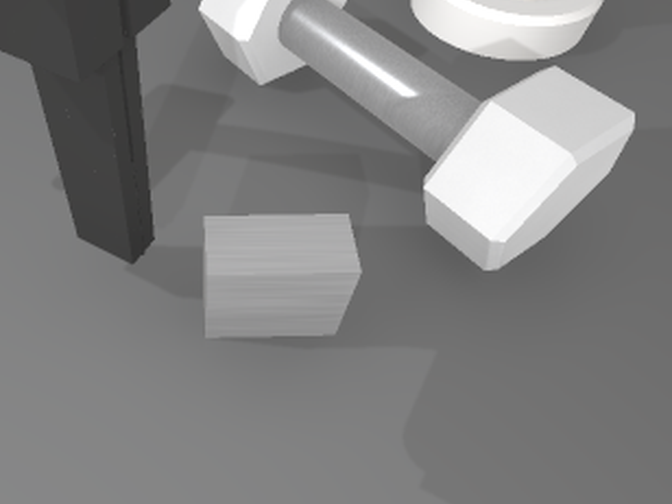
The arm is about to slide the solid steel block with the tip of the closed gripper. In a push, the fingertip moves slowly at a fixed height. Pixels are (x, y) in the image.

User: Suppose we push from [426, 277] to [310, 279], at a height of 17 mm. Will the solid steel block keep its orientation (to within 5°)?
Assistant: Yes.
